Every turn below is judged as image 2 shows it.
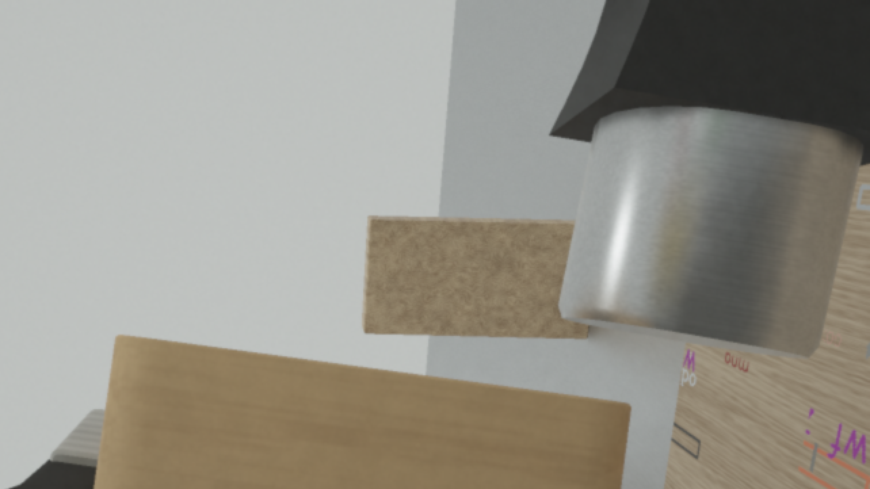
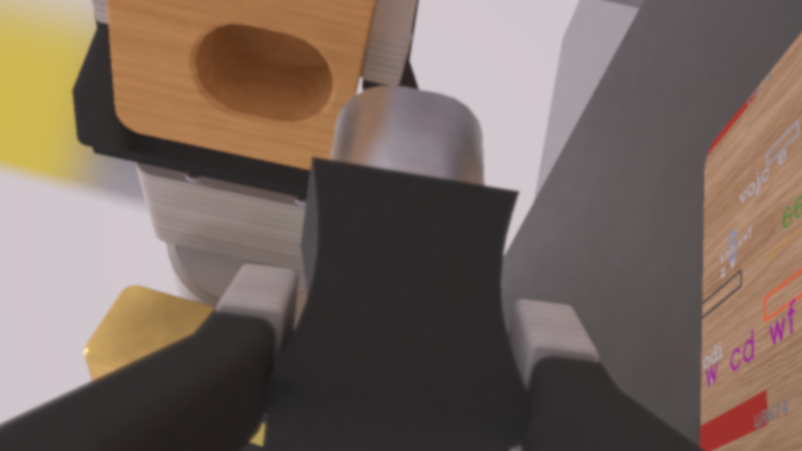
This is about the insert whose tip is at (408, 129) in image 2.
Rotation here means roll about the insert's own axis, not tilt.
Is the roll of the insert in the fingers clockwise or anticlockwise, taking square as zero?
Clockwise
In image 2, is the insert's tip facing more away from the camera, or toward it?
Away
